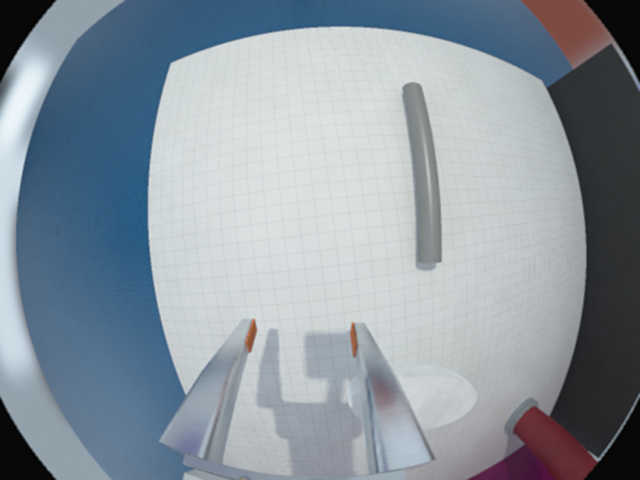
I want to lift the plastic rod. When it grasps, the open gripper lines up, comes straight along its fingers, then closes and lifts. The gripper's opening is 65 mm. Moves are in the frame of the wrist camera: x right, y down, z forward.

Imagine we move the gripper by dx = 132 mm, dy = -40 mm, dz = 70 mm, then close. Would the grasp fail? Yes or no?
No
